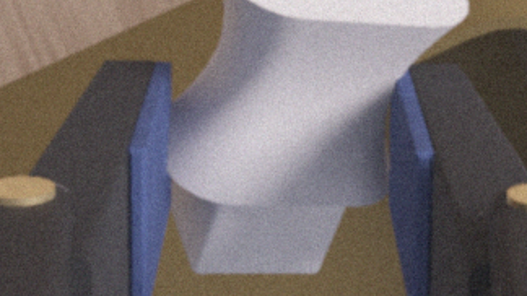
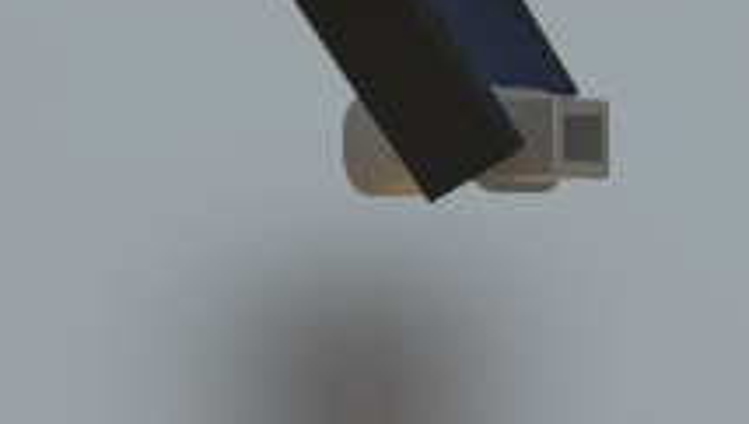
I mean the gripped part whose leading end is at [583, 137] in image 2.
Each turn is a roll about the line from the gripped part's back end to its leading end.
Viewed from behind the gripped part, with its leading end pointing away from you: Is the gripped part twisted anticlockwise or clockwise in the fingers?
Anticlockwise
